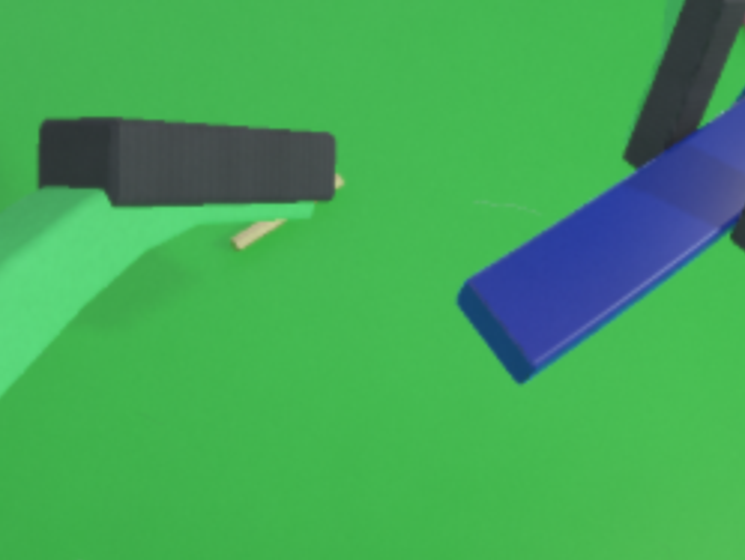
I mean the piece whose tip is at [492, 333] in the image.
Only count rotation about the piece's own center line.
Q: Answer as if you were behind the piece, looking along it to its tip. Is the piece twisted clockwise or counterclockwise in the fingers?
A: Counterclockwise
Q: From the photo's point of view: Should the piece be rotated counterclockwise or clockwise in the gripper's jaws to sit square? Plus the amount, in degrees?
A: Counterclockwise, 18 degrees
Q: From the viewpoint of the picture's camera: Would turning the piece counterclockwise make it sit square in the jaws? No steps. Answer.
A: Yes
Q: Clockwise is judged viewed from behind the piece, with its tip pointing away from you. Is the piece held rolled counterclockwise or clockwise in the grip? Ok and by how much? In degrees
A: Counterclockwise, 18 degrees
